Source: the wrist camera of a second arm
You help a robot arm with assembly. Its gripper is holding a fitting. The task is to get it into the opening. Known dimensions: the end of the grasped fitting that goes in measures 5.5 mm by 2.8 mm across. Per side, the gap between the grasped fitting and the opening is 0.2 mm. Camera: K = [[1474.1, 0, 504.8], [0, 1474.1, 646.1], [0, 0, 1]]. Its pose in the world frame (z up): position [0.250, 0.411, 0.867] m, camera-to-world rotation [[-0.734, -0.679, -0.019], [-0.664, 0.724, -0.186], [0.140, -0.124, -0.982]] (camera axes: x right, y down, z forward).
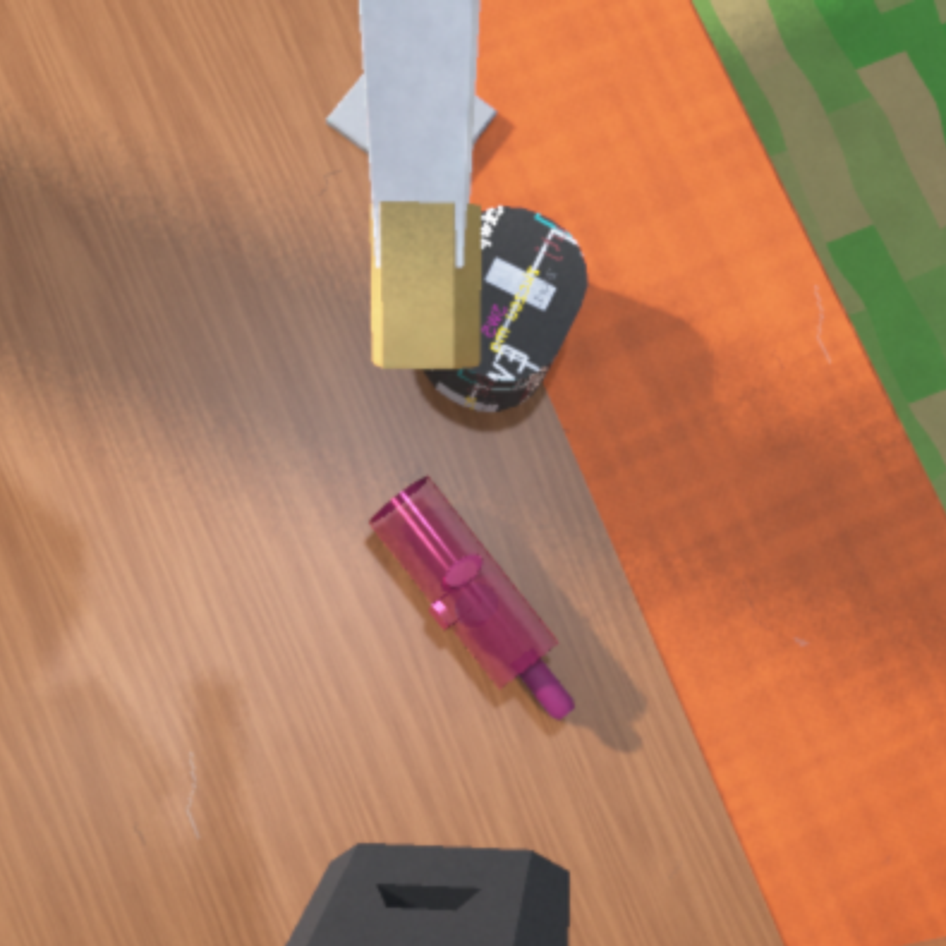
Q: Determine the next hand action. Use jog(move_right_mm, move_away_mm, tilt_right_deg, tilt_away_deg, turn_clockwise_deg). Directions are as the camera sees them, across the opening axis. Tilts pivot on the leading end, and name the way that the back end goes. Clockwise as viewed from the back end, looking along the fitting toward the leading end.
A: jog(0.0, 0.0, 0, 0, 0)
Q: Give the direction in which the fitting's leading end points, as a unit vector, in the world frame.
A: [-0.66, 0.66, -0.36]
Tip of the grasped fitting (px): x=422, y=367
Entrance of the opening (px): x=425, y=897
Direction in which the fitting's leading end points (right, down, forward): [-0.01, 0.97, 0.24]
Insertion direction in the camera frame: [-0.01, 0.97, 0.24]
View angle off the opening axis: 66°
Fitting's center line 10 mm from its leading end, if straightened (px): x=421, y=156
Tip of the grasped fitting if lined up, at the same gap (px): x=422, y=367
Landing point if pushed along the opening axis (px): x=425, y=897
